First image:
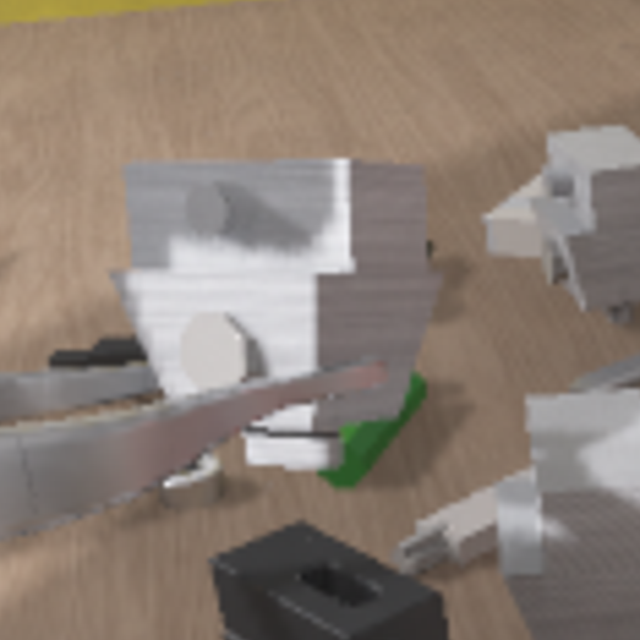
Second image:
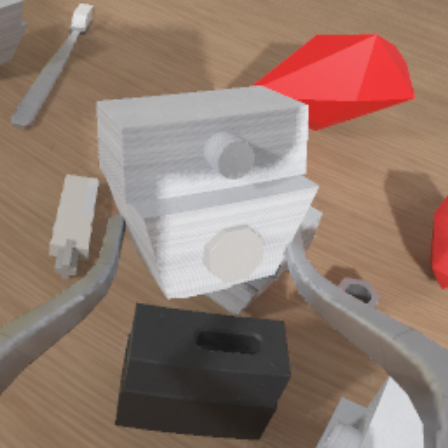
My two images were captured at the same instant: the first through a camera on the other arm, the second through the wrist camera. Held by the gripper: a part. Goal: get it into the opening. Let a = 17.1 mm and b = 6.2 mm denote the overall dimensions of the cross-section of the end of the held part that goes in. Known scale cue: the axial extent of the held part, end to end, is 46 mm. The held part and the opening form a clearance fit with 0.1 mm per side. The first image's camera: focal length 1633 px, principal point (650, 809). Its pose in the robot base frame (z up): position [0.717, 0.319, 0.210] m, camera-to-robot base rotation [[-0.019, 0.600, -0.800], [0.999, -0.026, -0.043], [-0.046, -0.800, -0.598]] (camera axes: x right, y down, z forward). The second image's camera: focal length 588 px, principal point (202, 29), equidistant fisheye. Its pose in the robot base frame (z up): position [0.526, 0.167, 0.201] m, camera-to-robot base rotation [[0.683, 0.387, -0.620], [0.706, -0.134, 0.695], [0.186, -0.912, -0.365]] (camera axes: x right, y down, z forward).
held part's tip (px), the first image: (294, 464)
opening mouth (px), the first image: (339, 582)
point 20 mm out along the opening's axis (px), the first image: (318, 472)
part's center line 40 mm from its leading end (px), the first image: (277, 206)
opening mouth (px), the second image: (229, 341)
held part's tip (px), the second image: (201, 287)
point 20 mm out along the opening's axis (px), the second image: (247, 291)
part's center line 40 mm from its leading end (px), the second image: (201, 131)
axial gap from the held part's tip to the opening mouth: 17.5 mm
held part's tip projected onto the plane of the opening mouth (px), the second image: (188, 330)
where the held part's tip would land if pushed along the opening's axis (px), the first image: (312, 558)

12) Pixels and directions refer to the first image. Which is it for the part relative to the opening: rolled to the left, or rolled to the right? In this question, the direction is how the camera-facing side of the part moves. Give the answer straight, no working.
right

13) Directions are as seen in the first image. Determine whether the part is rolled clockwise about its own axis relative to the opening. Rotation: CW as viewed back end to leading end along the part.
no

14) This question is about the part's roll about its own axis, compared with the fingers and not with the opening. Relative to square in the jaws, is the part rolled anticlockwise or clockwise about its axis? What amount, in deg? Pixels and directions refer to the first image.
anticlockwise, 23°

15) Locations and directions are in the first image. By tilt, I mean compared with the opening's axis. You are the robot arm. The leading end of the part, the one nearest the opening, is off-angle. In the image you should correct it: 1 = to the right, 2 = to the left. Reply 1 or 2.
1

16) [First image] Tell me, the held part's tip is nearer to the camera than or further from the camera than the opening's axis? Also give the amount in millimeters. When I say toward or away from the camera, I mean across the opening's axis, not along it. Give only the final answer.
further, 10.2 mm

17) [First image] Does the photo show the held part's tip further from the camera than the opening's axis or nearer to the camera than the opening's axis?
further

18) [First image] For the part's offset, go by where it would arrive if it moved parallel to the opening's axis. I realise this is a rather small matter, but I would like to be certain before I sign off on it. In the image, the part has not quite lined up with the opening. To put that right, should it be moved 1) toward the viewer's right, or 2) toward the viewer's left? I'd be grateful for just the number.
1

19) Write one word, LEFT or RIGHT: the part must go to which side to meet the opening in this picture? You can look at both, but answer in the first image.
RIGHT

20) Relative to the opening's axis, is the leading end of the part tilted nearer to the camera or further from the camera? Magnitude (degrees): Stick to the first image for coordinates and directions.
nearer, 17°

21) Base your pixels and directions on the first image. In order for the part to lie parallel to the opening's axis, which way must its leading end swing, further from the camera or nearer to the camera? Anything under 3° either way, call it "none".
further
